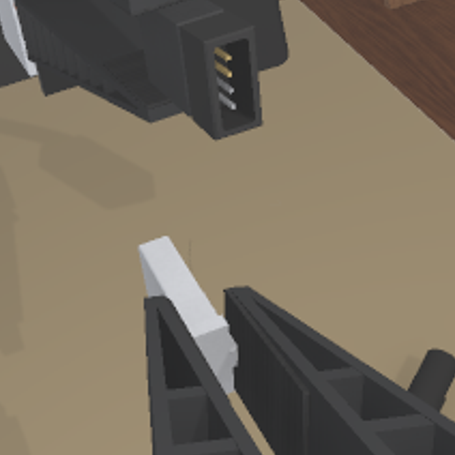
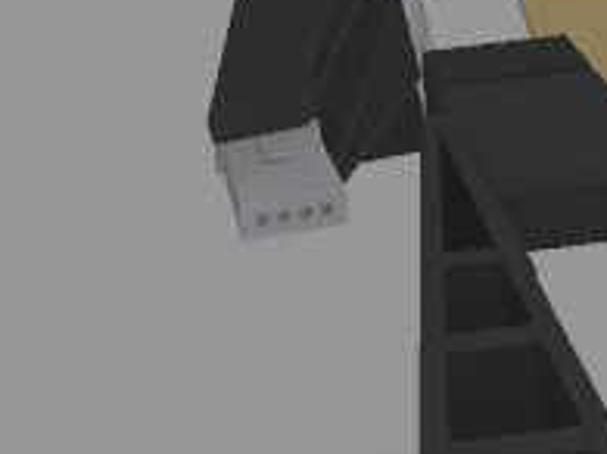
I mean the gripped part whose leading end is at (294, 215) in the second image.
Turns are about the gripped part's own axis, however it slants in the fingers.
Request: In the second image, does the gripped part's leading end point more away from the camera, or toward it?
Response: toward

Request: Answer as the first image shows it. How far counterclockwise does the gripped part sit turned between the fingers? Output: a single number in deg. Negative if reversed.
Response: 11

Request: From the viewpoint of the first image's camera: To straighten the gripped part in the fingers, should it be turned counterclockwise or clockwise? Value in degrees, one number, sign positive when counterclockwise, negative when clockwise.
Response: -11

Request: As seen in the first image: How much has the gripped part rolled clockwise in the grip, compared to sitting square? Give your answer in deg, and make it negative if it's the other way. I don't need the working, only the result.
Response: -11
